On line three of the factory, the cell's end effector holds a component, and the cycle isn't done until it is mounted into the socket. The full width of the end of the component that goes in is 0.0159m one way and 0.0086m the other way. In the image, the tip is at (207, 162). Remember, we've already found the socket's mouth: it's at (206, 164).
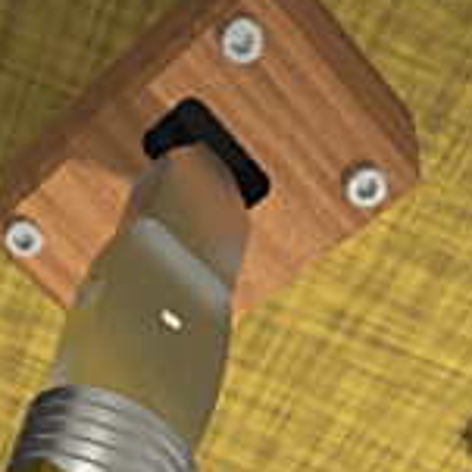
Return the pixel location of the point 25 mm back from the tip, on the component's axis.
(169, 279)

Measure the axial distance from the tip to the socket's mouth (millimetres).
0.8

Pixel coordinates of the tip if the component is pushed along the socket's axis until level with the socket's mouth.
(208, 160)

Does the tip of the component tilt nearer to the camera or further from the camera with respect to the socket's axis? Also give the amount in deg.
14 deg nearer

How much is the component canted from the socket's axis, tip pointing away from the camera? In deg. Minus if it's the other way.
-14

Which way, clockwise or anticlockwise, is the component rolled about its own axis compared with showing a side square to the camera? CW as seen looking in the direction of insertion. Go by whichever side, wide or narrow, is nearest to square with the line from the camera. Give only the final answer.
clockwise

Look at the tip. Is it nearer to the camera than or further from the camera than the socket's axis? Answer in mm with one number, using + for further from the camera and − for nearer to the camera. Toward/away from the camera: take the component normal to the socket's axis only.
-0.7

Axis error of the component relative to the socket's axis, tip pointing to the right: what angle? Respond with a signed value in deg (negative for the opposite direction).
4

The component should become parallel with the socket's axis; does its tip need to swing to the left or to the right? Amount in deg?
4 deg left
